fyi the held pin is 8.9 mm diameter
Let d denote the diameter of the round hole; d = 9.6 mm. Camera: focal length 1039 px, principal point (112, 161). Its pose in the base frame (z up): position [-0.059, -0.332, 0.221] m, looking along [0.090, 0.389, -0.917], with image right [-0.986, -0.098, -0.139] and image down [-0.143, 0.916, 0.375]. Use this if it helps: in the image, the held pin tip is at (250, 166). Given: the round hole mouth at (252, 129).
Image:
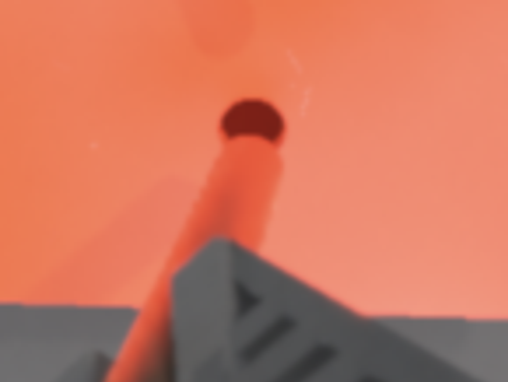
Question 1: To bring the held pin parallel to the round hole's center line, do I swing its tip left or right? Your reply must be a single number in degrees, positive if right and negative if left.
-7

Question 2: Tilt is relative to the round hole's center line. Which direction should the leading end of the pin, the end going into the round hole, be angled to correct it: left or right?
left

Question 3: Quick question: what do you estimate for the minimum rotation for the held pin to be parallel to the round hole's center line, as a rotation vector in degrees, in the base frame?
[0, -7, 0]

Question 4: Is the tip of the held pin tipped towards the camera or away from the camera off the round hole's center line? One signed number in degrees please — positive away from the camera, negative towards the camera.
1

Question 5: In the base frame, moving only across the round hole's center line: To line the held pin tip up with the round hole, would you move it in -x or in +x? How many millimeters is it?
0.0 mm

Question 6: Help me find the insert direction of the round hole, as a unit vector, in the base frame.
[0.00, 0.00, -1.00]

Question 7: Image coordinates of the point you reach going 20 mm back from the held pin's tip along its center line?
(225, 230)

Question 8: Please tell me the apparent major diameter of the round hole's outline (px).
69

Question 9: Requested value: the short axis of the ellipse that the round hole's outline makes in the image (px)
64

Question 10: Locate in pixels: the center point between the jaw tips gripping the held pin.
(182, 349)

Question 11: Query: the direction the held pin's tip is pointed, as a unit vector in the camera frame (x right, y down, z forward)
[0.26, -0.35, 0.90]

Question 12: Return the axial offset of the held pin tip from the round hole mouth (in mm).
13.8

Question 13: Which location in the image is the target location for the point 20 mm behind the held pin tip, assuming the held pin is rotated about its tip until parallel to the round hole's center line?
(247, 235)

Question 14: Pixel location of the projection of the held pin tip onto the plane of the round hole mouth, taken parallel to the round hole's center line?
(251, 129)
